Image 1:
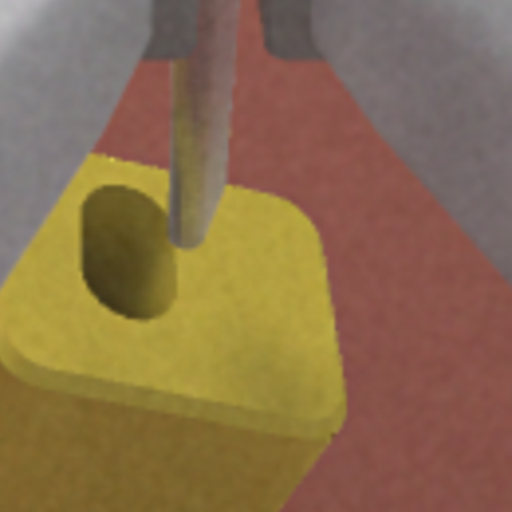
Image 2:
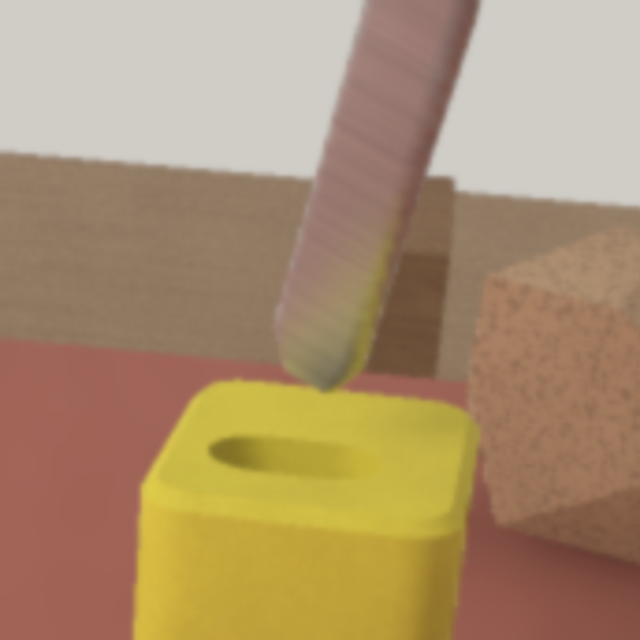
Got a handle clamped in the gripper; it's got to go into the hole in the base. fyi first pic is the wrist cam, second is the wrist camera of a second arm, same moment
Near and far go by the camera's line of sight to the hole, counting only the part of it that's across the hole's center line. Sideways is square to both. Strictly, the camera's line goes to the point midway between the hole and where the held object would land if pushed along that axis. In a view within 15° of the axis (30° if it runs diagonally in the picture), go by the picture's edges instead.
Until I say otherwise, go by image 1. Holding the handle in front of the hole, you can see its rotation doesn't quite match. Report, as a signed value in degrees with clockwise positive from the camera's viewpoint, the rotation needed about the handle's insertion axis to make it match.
-22 degrees
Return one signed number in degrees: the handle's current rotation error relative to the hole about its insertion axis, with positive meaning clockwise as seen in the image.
22
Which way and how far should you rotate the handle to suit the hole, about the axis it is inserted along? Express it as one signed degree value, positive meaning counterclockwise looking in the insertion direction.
+22°
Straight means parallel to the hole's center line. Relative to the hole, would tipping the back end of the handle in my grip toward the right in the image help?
Yes
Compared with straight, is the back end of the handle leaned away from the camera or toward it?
Toward the camera
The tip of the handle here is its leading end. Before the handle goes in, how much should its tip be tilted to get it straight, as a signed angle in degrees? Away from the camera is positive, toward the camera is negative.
-20°
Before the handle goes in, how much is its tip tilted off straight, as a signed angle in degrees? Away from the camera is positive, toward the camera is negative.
+20°
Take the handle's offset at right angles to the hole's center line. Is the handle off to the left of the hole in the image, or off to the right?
It's off to the right.
